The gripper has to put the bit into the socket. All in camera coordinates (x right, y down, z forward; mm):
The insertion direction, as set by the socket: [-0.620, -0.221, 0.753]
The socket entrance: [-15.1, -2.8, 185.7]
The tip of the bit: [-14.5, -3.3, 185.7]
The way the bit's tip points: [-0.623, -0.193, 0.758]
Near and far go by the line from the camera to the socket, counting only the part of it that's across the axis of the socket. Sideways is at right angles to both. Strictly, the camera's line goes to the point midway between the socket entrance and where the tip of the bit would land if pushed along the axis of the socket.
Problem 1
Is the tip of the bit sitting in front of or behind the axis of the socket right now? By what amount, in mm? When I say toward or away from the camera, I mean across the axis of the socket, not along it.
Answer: Behind, 0.3 mm

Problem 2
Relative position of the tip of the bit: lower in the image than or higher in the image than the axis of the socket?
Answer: Higher

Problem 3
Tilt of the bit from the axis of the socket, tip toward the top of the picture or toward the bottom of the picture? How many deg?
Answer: Down, 2 degrees

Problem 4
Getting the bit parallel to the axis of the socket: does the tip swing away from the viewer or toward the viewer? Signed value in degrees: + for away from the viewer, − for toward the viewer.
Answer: -1
